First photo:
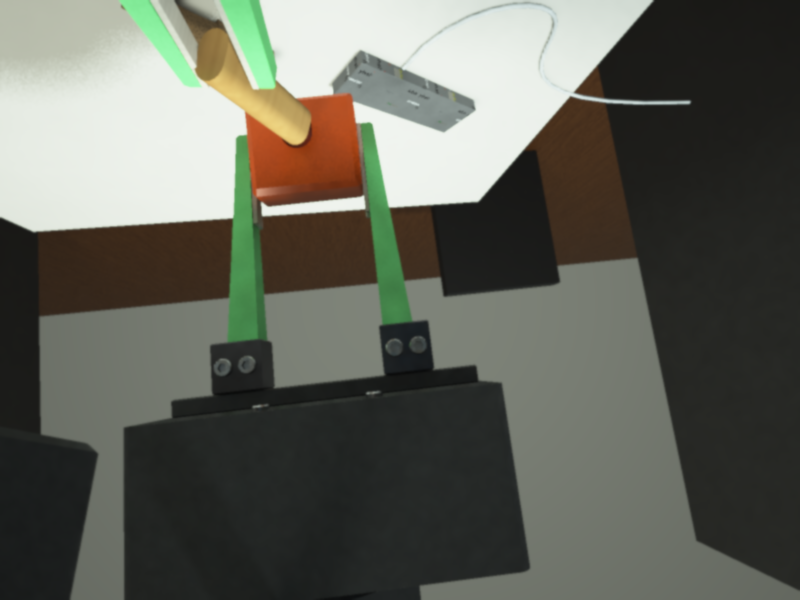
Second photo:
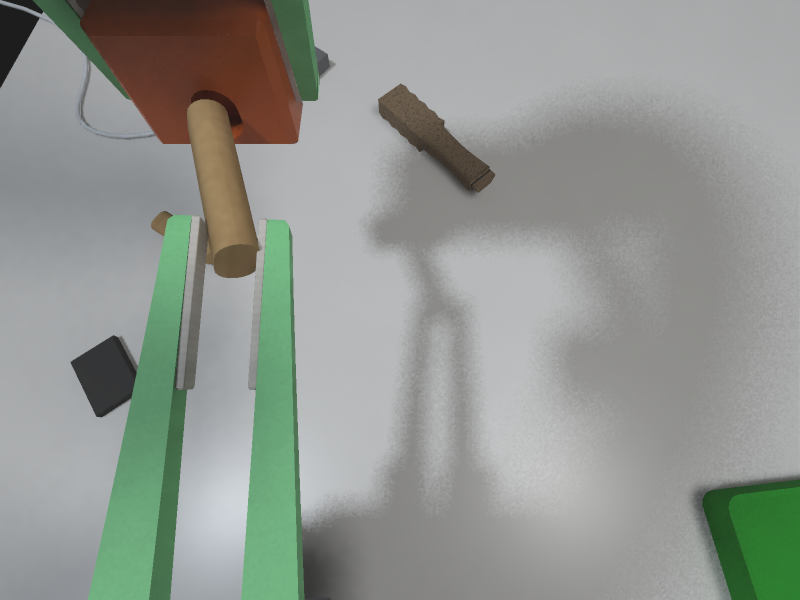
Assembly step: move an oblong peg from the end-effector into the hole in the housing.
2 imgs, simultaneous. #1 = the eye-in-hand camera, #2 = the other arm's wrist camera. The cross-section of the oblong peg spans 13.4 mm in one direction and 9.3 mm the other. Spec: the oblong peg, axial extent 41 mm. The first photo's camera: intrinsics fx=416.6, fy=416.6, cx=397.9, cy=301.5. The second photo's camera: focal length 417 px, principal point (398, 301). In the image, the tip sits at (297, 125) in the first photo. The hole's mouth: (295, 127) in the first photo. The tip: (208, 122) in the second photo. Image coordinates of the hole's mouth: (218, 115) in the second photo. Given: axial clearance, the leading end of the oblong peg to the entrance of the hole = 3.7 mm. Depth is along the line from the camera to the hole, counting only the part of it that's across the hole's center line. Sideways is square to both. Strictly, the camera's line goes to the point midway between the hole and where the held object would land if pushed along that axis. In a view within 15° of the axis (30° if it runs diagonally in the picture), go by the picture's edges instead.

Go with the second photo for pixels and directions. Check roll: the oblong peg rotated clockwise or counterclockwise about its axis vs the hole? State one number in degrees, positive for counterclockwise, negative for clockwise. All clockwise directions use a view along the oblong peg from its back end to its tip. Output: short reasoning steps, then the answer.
Across its tip, its midline runs from (187, 120) to (227, 123)
Matched to the hole, that would run from (189, 126) to (226, 117)
So it's rolled about 22° clockwise
=> -22
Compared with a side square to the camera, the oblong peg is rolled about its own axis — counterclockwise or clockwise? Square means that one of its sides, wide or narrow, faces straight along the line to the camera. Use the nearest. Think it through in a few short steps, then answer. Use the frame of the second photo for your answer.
Across its tip, its midline runs from (187, 120) to (227, 123)
Square to the camera, that would run from (187, 123) to (227, 121)
So it's rolled about 9° clockwise
=> clockwise
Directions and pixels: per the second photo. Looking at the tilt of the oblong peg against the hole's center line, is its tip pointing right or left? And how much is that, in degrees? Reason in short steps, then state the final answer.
Tip at (208, 122)
30 mm back along its center line: (228, 218)
If it were straight, that would be at (182, 222)
The difference has a component of 42.9 px right
At about 5.01 px/mm, that's 42.9 / 5.01 = 8.6 mm
Its back end leans asin(8.6 / 30) = 17° that way, so its tip points left
=> left, 17 deg
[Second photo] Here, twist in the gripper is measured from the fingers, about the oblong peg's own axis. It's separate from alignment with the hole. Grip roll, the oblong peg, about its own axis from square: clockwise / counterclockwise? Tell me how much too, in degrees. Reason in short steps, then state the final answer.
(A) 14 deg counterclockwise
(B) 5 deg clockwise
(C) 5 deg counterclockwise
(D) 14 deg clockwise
Across its tip, its midline runs from (187, 120) to (227, 123)
Square in the fingers, that would run from (188, 124) to (227, 119)
So it's rolled about 14° clockwise
=> D
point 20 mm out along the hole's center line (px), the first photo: (281, 97)
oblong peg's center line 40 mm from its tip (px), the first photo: (215, 58)
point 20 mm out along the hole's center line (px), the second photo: (203, 177)
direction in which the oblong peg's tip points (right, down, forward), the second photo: [-0.32, -0.88, 0.36]
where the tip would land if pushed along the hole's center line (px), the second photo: (210, 111)
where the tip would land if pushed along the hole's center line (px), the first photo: (300, 130)
